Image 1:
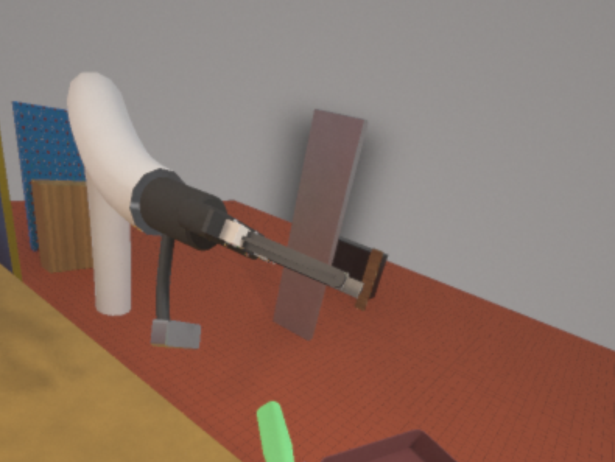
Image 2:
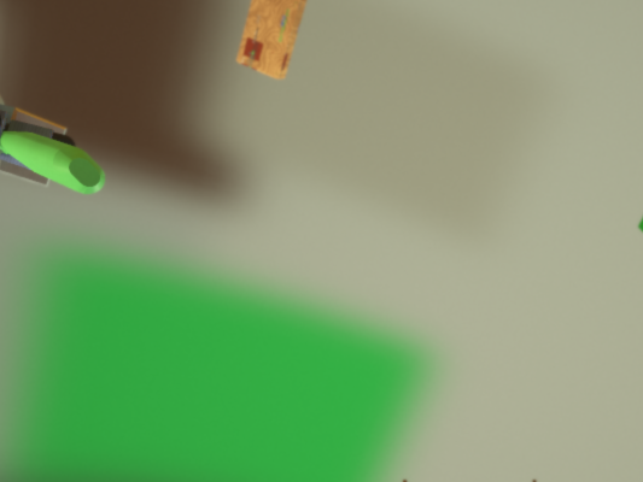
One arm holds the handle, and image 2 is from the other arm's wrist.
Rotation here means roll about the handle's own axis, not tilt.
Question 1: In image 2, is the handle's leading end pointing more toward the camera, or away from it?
toward
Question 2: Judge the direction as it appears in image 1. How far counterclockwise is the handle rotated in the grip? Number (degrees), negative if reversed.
28.4
